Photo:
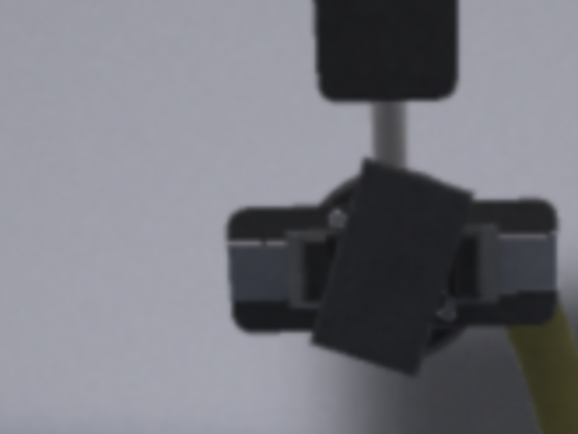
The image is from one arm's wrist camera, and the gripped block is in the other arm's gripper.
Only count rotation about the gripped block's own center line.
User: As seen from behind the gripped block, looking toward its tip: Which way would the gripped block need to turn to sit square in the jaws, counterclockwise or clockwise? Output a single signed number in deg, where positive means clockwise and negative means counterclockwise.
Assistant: 19

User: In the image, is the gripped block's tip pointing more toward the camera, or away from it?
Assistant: Toward

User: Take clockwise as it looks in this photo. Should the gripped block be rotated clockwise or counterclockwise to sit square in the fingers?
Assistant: Counterclockwise

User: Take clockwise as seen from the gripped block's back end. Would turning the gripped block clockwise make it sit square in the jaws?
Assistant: Yes
